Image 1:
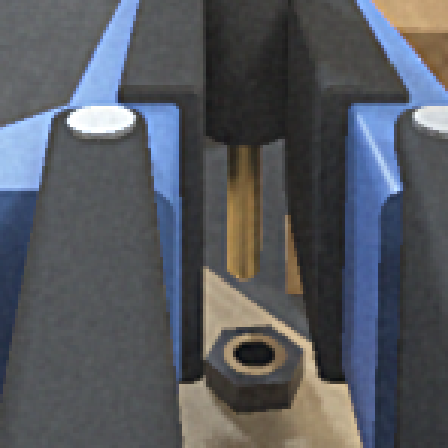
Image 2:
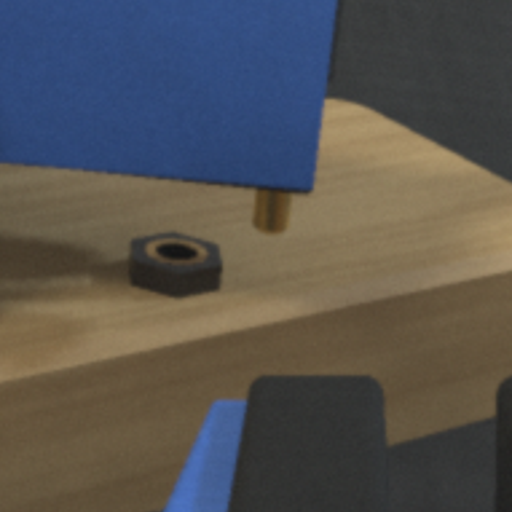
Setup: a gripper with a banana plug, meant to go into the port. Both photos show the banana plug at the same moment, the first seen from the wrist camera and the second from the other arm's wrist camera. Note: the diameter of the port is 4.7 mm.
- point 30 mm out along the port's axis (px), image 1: (255, 89)
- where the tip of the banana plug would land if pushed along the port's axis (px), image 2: (266, 259)

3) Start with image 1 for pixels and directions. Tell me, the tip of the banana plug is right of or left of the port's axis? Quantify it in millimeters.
1 mm left

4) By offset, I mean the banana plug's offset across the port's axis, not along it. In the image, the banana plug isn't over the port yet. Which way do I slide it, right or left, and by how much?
Right, 1 mm
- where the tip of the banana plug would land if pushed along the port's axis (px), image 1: (243, 300)

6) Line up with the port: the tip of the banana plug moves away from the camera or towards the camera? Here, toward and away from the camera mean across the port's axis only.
towards

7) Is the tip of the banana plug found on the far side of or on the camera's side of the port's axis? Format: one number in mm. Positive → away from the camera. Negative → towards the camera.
10

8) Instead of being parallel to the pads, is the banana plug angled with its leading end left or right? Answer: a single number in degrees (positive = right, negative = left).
0
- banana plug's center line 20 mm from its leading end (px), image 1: (245, 112)
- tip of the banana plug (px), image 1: (243, 273)

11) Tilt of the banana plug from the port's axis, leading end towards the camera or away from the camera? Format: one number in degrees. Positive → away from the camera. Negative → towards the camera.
0

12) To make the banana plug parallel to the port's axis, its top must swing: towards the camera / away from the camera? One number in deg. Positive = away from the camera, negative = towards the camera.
0
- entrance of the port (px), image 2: (176, 251)
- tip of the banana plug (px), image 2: (269, 229)
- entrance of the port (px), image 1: (254, 354)
